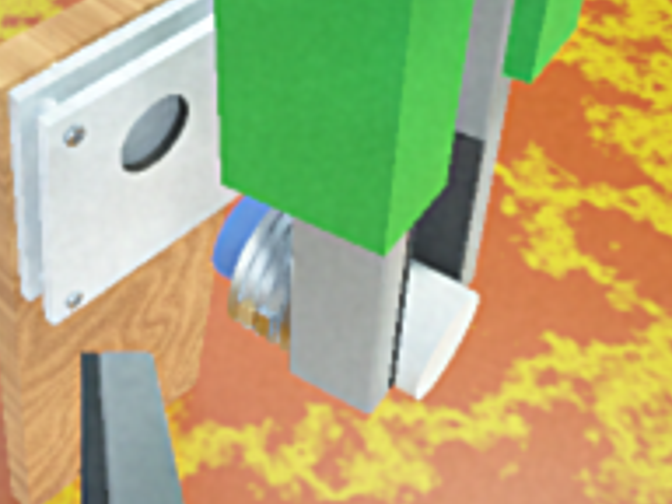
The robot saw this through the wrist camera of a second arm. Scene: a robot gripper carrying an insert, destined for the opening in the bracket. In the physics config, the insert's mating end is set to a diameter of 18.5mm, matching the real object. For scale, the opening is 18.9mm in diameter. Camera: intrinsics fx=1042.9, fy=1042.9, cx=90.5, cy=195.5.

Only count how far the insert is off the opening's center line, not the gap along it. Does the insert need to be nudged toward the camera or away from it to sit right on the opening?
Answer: Toward it

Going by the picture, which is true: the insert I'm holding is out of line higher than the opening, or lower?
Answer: lower

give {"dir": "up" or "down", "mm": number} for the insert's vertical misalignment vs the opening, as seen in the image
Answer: {"dir": "down", "mm": 4.2}

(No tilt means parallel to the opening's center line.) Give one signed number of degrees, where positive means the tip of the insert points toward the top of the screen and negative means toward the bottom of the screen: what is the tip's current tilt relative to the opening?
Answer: -10

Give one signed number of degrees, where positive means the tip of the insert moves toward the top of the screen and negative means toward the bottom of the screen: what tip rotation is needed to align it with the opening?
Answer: 10

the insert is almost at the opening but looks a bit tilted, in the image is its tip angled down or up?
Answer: its tip is angled down.
